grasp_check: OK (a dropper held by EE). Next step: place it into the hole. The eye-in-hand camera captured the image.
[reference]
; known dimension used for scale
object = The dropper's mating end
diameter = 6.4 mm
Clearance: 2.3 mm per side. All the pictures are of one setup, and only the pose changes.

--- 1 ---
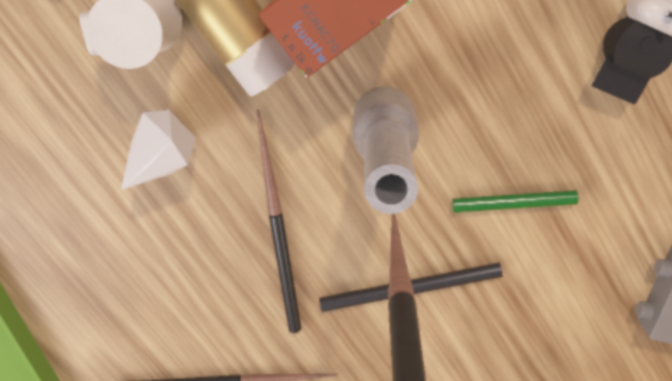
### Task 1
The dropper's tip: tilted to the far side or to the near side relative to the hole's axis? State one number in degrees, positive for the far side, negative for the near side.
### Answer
0

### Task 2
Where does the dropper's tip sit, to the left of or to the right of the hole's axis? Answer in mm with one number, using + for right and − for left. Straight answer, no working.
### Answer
-0.1

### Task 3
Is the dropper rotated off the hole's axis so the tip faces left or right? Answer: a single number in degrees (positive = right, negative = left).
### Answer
0

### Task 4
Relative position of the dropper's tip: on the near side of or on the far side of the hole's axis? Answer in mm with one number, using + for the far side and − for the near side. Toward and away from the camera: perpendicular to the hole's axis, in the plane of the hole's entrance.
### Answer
0.0

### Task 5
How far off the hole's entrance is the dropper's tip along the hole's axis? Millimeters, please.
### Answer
20.9 mm

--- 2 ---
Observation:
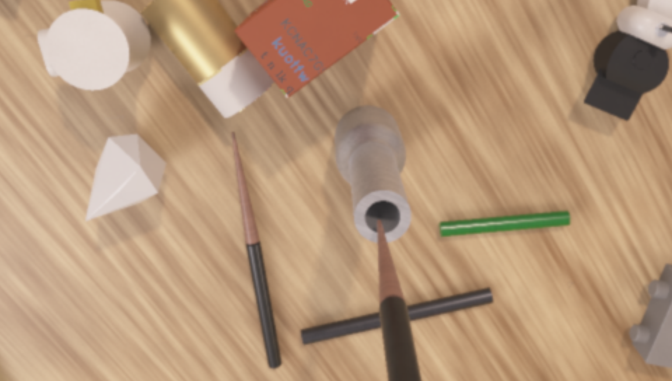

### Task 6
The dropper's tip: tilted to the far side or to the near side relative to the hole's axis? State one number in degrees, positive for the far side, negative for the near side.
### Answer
0

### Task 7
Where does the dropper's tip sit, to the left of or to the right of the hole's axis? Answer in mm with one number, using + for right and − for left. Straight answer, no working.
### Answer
-1.4

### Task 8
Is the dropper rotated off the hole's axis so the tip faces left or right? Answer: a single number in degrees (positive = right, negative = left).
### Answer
0

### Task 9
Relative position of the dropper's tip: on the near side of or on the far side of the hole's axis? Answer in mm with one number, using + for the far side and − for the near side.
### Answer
0.4

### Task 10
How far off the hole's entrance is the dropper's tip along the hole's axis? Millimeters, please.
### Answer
2.2 mm
